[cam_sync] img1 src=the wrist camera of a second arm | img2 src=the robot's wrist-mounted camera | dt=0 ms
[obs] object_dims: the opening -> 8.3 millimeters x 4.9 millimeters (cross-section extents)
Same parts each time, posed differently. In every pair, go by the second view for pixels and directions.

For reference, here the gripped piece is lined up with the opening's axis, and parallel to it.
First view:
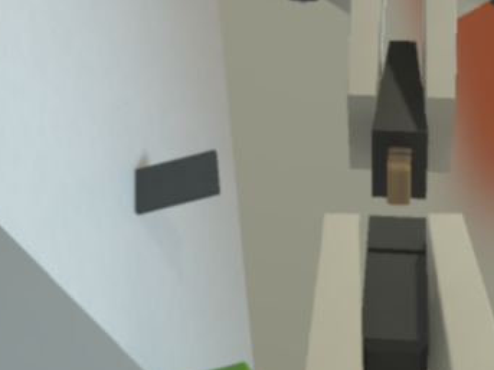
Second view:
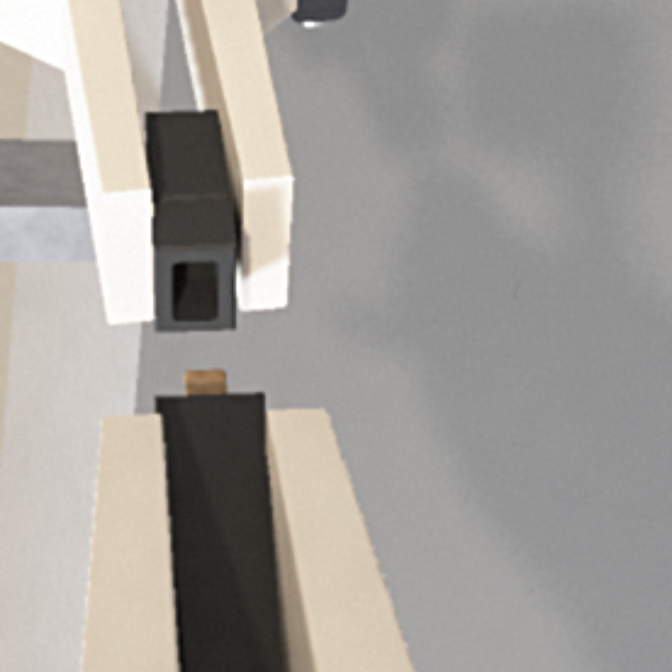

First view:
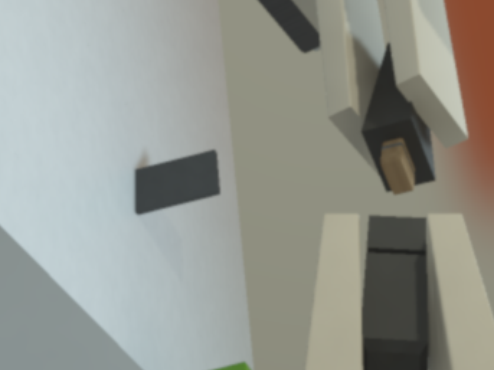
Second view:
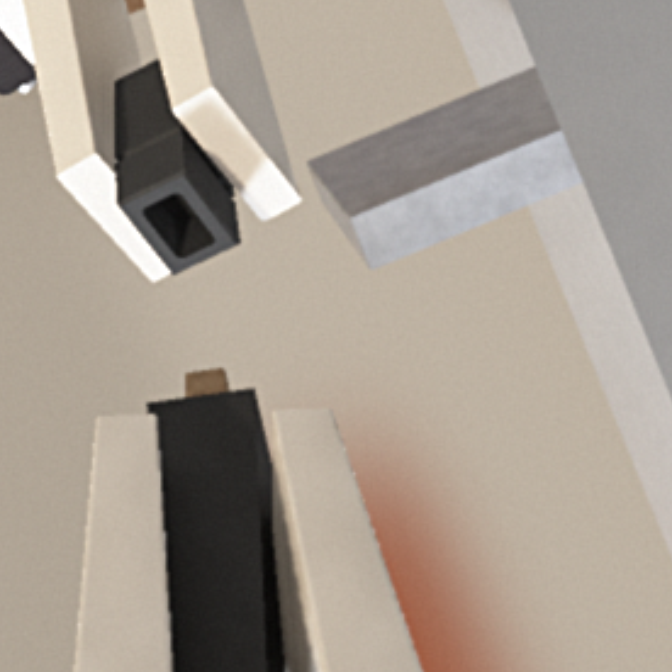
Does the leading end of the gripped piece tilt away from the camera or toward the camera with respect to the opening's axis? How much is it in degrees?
Toward, 1°
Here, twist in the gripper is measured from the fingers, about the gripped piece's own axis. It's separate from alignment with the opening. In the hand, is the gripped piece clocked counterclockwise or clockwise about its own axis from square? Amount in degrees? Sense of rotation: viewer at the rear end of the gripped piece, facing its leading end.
Counterclockwise, 10°
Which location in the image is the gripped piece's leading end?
x=211, y=395
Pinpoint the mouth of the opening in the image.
x=178, y=226

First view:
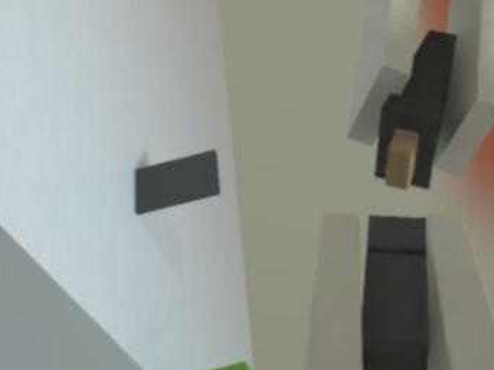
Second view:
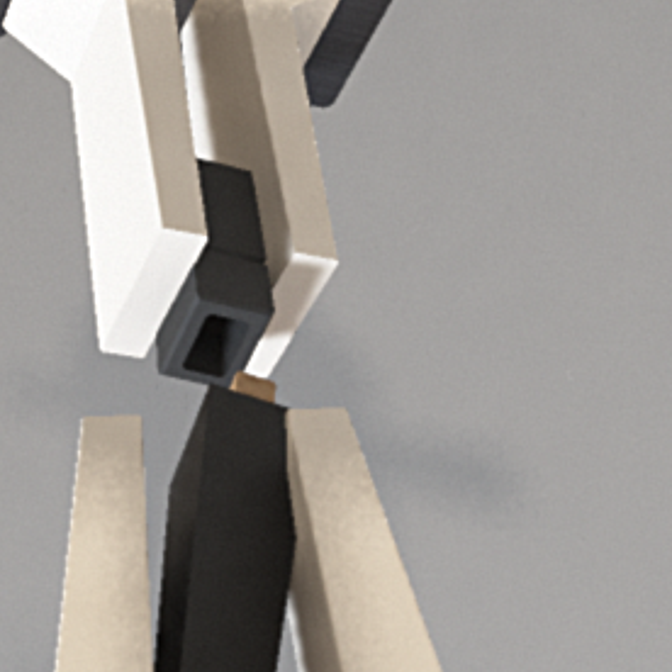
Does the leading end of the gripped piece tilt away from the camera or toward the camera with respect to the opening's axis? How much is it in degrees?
Away, 3°
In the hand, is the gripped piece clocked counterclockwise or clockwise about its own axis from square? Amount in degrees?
Clockwise, 16°
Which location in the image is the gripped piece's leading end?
x=246, y=401
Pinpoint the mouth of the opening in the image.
x=216, y=346
